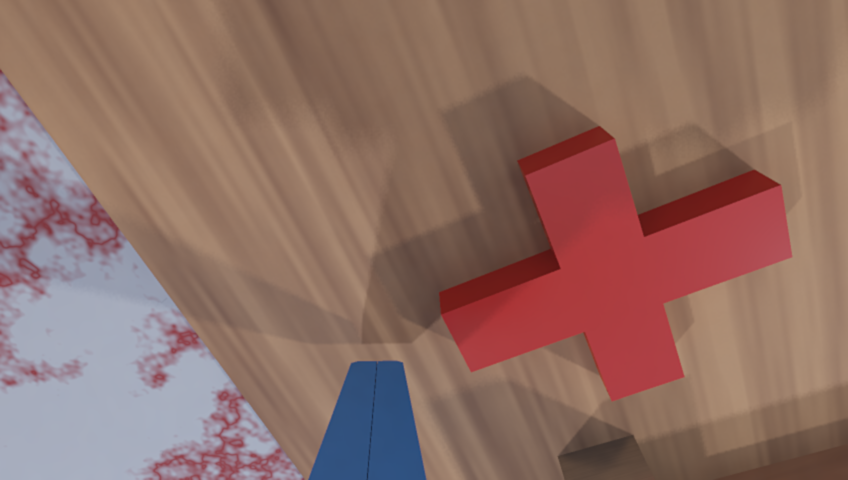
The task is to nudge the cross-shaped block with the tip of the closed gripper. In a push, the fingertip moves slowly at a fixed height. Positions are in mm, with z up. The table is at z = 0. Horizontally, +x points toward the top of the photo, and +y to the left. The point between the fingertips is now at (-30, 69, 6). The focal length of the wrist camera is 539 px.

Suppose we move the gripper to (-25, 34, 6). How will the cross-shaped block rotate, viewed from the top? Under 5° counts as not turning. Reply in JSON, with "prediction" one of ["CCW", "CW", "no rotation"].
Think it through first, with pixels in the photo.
The push goes from (377, 366) to (507, 351).
In the photo, it goes mostly right.
The center of mass is at (606, 275).
The push's line passes below the center of mass.
Pushing right, below the center of mass, turns it counterclockwise.
Answer: {"prediction": "CCW"}
